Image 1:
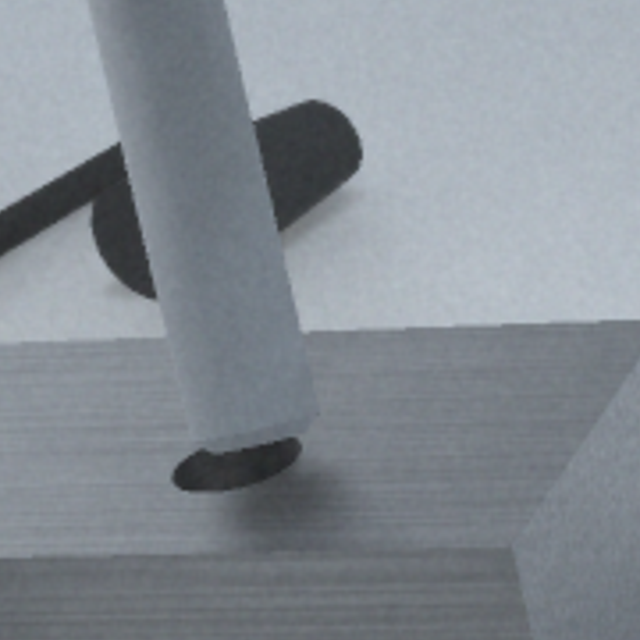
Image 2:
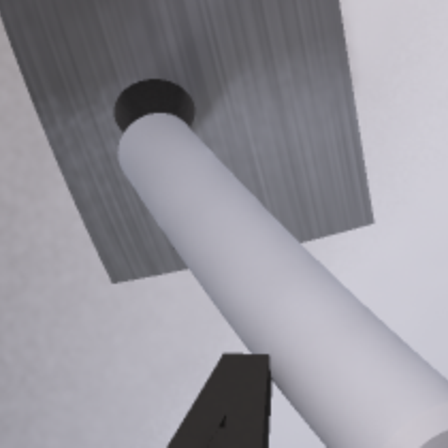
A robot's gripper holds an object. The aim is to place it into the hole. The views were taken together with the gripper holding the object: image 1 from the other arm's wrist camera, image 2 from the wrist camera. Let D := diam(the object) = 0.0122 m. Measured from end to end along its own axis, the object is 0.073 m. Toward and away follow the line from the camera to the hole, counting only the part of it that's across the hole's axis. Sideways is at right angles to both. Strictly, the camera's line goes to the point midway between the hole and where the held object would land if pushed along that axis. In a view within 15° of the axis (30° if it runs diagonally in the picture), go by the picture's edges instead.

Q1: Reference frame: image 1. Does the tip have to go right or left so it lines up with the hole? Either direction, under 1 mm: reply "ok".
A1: left
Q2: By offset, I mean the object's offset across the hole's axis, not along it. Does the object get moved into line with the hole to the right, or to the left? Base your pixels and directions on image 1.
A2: left
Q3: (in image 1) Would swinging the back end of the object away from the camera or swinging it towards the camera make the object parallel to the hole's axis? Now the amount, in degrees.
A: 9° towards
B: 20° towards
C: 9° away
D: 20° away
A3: B
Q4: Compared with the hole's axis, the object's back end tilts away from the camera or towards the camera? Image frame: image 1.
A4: away
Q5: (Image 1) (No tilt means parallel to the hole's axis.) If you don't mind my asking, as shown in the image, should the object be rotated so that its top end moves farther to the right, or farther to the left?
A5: Its top end should move 2° farther to the left.
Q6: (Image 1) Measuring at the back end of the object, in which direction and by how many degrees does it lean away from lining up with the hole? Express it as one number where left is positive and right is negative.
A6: -2°
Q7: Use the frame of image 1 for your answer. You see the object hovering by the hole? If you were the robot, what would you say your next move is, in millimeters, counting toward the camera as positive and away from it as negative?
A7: -3.3 mm
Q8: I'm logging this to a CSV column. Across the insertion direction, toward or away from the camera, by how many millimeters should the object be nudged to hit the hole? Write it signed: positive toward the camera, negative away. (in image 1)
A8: -3.3
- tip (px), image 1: (260, 441)
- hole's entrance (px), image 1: (237, 462)
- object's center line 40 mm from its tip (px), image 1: (167, 47)
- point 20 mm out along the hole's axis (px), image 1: (186, 282)
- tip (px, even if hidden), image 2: (153, 145)
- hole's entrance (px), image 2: (154, 112)
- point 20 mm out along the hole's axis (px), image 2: (162, 199)
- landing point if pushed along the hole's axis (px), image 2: (152, 134)
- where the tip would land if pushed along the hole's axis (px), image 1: (267, 467)
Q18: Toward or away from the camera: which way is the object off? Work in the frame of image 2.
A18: Away from the camera
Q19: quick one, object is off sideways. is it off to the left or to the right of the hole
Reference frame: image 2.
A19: to the left
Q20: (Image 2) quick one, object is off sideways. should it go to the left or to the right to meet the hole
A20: to the right
